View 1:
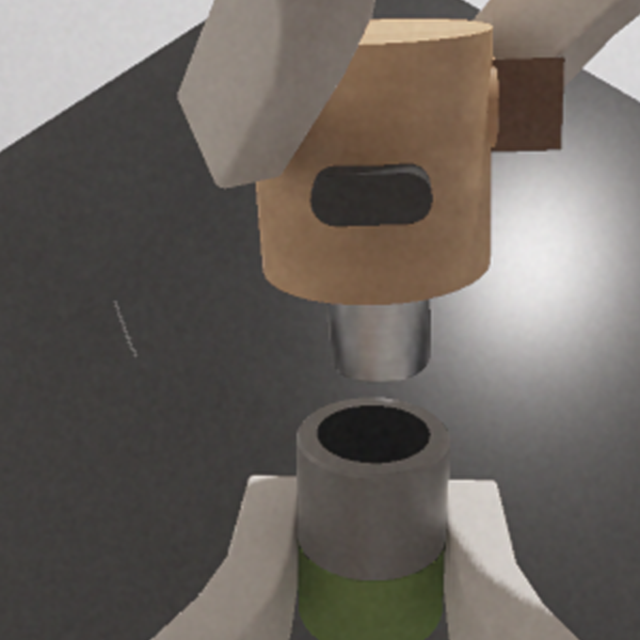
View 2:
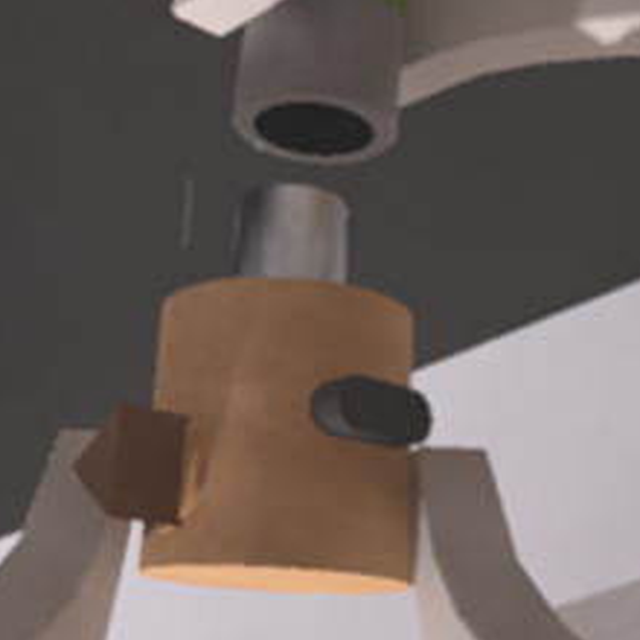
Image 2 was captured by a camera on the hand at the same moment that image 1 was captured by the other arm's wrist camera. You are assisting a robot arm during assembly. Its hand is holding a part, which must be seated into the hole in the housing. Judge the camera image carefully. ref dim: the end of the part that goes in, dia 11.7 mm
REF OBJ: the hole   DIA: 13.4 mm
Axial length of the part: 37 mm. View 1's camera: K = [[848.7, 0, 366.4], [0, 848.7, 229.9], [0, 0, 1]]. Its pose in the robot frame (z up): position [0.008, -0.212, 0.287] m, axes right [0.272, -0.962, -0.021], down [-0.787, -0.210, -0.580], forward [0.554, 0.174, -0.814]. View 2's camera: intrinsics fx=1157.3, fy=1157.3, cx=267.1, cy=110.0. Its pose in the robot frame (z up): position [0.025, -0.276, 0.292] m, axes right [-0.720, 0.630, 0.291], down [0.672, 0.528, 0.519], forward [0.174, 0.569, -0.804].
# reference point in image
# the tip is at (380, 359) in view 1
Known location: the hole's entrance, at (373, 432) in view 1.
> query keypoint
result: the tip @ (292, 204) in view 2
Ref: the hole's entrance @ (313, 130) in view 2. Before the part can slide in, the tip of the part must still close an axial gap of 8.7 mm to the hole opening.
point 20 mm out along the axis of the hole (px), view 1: (376, 271)
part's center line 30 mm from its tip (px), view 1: (370, 102)
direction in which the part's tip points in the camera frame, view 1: [0.04, 0.95, 0.32]
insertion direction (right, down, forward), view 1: [-0.01, 0.96, 0.28]
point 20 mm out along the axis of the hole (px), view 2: (294, 306)
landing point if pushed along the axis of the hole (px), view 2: (300, 132)
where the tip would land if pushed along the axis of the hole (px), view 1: (379, 426)
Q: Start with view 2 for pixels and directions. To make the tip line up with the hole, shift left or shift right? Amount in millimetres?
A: right, 1.4 mm
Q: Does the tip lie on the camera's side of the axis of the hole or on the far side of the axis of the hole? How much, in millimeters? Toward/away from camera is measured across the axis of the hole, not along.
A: far side, 0.8 mm
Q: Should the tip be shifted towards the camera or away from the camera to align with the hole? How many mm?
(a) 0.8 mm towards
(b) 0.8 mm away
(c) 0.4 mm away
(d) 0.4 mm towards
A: a
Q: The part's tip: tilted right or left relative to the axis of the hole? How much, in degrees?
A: left, 4°
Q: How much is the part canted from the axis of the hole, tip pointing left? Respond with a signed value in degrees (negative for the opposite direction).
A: +4
